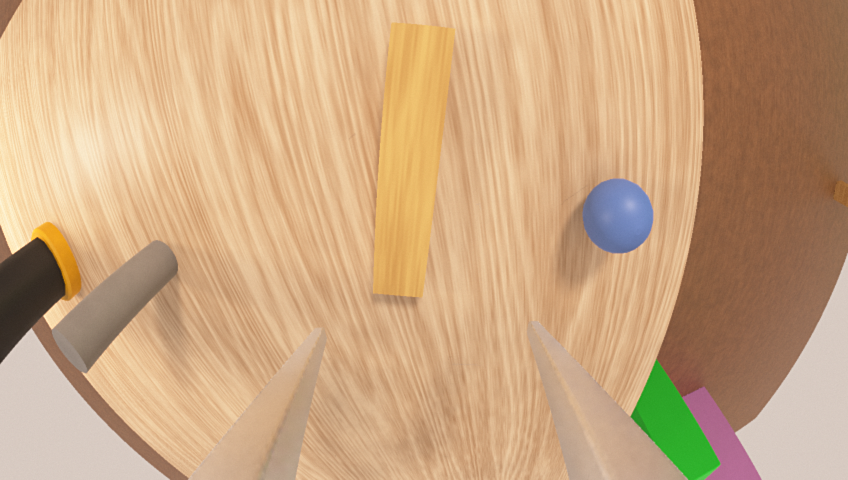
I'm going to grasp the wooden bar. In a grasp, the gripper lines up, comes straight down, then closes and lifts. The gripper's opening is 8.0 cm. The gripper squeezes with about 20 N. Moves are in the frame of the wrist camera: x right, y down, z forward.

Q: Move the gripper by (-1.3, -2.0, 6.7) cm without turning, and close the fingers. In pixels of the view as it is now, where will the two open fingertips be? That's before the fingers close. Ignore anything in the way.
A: (336, 268) and (472, 264)

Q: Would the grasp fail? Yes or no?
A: No

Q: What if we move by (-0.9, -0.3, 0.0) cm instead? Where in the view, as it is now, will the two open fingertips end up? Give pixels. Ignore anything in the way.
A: (303, 324) and (505, 320)

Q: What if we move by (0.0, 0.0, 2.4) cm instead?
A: (340, 318) and (511, 313)

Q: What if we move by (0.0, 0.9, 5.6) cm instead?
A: (355, 320) and (496, 316)

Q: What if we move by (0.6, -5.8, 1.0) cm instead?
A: (344, 189) and (534, 185)

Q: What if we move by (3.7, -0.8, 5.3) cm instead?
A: (421, 292) and (560, 284)

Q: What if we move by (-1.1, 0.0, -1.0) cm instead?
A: (290, 337) and (506, 335)

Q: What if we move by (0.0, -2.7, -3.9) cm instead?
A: (280, 278) and (574, 268)

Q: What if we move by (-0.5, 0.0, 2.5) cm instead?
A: (330, 317) and (500, 313)
